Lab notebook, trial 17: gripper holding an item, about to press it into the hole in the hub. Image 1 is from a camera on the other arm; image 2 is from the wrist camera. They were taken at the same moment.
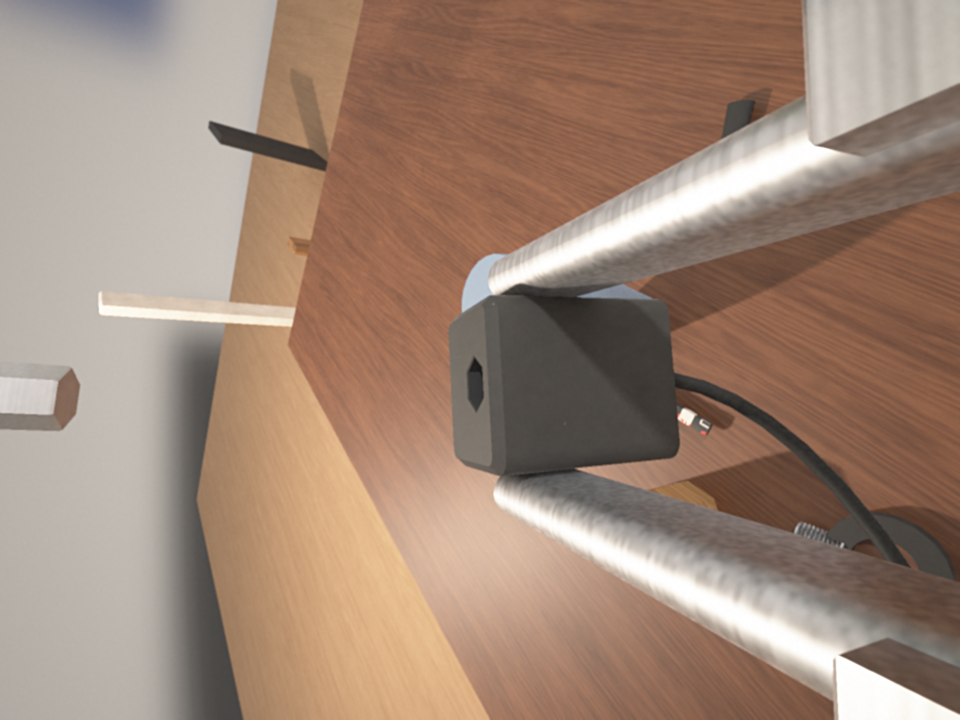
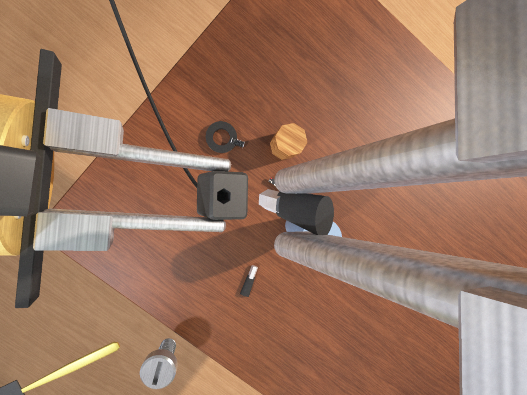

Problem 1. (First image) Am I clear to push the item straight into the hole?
Not yet. Tilt the item's back end 6 deg toward the bottom of the picture, pivoting on its tip. Then push it straight in.
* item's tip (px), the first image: [67, 398]
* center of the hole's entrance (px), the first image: [474, 383]
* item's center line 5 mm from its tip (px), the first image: [22, 396]
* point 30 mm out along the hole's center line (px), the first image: [292, 390]
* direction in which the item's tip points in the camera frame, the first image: [0.94, 0.09, 0.33]
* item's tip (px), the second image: [266, 199]
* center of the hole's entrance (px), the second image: [223, 196]
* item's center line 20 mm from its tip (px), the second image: [290, 206]
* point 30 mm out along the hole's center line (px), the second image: [241, 197]
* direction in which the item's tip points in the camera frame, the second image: [-0.43, -0.13, 0.89]
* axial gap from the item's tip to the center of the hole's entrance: 58.8 mm
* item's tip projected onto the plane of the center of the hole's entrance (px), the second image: [223, 196]
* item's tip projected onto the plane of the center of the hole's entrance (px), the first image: [474, 383]
